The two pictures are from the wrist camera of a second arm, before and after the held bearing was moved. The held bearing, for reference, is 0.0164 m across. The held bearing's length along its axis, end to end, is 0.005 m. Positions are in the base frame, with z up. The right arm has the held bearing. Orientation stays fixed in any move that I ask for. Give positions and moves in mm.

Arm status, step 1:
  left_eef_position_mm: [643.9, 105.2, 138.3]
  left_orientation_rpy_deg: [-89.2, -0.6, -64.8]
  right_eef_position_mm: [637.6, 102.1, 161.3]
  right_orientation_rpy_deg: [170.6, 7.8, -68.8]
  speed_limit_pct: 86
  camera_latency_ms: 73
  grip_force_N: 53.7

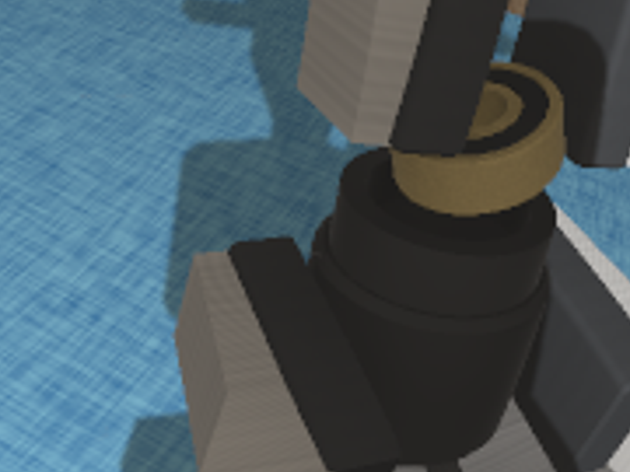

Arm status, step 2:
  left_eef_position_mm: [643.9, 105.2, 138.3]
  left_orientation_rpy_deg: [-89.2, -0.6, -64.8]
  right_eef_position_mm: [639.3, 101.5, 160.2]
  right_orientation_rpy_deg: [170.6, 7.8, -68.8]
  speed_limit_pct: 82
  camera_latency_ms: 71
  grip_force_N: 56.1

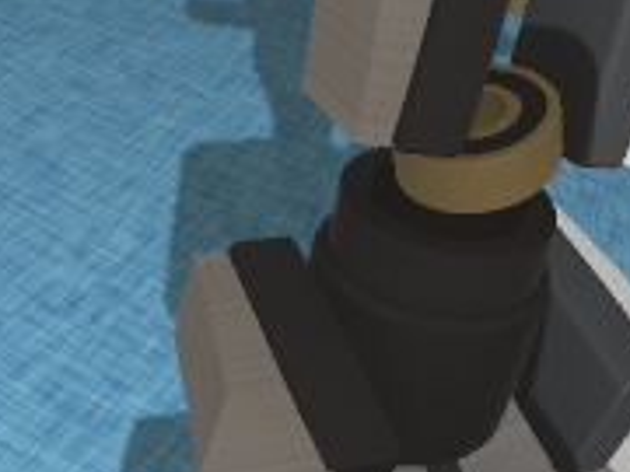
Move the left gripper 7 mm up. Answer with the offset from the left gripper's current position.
[0.0, 0.0, 7.0]
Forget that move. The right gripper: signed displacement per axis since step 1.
[1.7, -0.6, -1.1]
